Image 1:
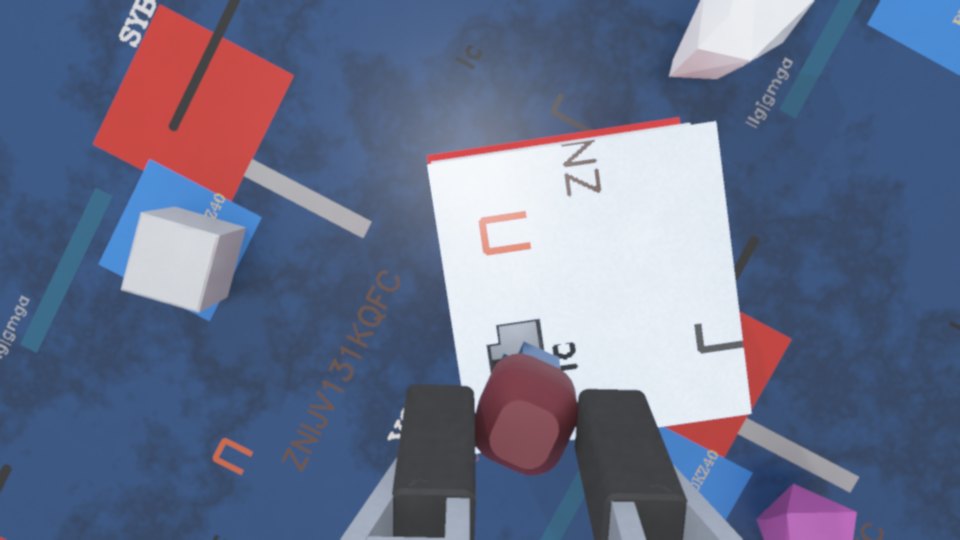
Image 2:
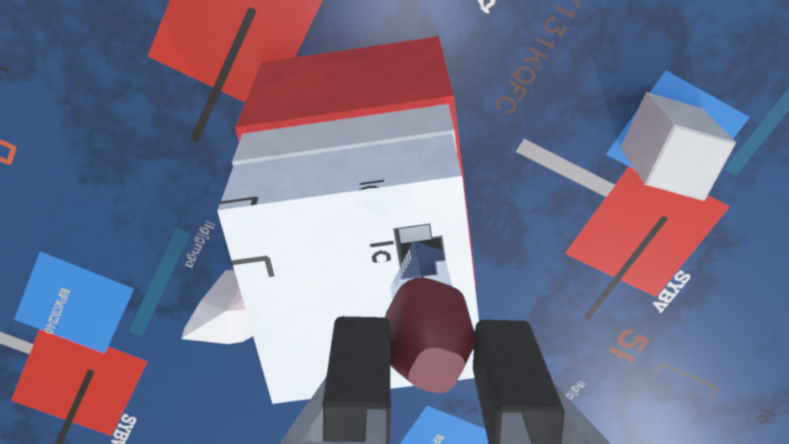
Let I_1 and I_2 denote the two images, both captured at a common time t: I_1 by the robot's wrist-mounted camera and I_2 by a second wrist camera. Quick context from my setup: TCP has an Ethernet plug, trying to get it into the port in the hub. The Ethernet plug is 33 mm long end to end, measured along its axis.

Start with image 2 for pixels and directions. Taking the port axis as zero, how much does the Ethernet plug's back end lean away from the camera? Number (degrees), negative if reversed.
0
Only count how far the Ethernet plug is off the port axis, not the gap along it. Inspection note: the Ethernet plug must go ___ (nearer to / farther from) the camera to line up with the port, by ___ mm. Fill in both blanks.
Farther from, 1.9 mm
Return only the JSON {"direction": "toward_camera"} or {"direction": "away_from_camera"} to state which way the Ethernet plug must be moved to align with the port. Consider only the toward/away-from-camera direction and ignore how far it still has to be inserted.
{"direction": "away_from_camera"}
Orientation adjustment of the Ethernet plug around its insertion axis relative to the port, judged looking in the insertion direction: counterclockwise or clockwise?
counterclockwise
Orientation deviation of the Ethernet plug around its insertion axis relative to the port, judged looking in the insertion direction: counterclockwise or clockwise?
clockwise
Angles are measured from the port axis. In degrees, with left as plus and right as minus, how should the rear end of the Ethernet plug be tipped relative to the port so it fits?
+3°
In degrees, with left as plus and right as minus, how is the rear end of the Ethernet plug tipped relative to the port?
-3°
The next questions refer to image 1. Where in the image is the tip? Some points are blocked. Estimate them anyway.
(527, 379)
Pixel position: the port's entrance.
(523, 357)
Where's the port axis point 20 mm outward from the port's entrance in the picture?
(528, 382)
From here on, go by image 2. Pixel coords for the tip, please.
(416, 268)
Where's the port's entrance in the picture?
(415, 251)
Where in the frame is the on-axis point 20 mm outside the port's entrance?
(420, 305)
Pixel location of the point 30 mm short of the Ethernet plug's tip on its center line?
(434, 360)
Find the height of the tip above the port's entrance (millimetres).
9.6 mm
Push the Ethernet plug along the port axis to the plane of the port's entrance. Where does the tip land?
(414, 244)
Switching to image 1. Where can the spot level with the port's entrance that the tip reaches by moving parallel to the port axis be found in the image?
(524, 367)
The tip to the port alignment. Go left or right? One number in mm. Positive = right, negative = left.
-0.3
